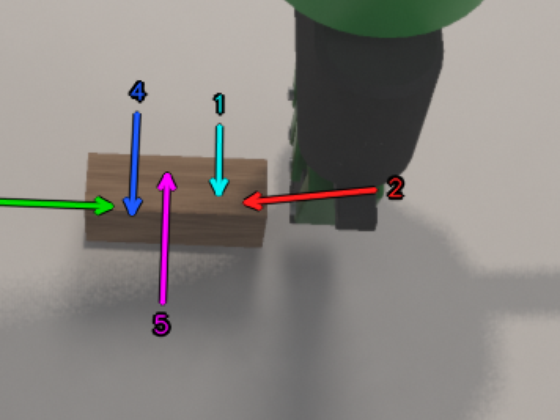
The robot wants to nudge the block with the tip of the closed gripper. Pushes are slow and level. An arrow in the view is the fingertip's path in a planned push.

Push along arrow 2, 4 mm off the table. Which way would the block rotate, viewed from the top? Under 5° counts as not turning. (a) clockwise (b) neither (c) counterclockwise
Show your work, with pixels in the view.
The push goes from [374, 189] to [246, 202].
In the view, it goes mostly left.
The center of mass is at [175, 200]. Projected to the push's height, it's at [175, 209].
The push's line passes through the center of mass.
Pushing left, through the center of mass, slides it with almost no turn.
Answer: b
